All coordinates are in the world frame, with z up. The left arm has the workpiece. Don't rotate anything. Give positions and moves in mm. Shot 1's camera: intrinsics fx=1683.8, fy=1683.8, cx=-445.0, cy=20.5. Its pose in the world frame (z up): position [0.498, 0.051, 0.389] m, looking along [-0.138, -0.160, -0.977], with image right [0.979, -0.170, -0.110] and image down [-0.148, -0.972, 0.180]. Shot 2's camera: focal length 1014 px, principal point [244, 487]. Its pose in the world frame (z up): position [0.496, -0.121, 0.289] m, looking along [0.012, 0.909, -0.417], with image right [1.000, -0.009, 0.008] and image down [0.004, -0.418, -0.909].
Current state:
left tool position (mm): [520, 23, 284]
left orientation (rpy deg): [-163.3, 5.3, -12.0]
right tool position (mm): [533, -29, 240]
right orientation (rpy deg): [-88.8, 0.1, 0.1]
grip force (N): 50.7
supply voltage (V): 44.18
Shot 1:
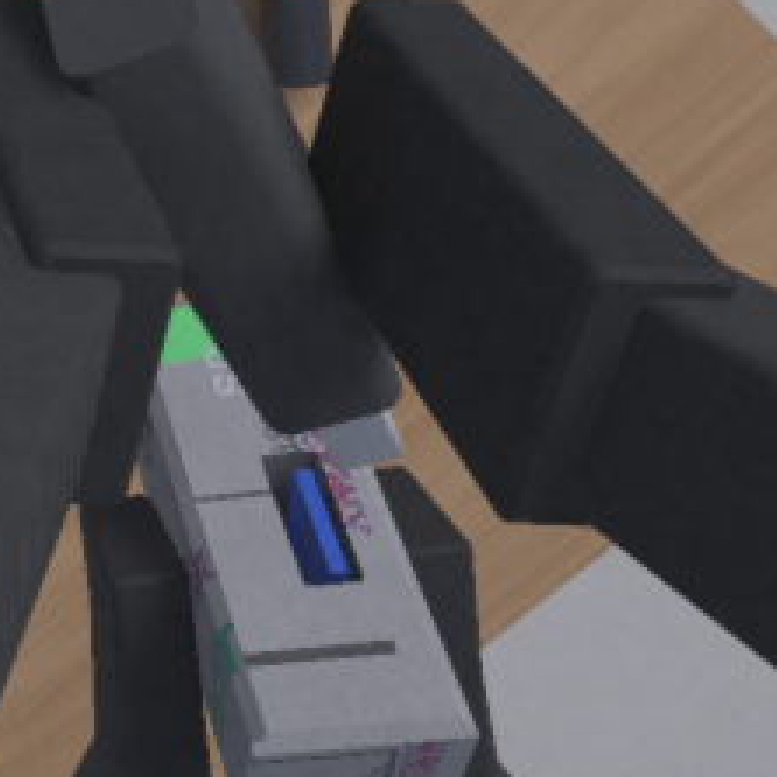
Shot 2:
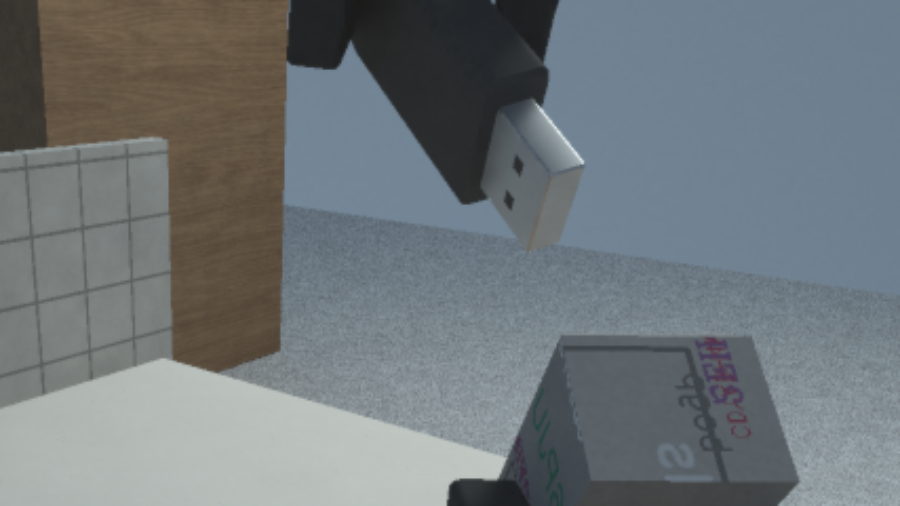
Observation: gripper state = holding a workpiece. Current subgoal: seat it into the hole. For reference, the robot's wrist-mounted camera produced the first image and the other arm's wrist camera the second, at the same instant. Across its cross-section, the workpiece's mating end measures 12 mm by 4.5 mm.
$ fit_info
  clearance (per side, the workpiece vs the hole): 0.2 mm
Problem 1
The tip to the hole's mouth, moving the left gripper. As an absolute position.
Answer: [522, 3, 264]
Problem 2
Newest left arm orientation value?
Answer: [-163.3, 5.3, -12.0]
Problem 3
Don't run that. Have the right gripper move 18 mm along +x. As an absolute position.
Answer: [551, -29, 240]
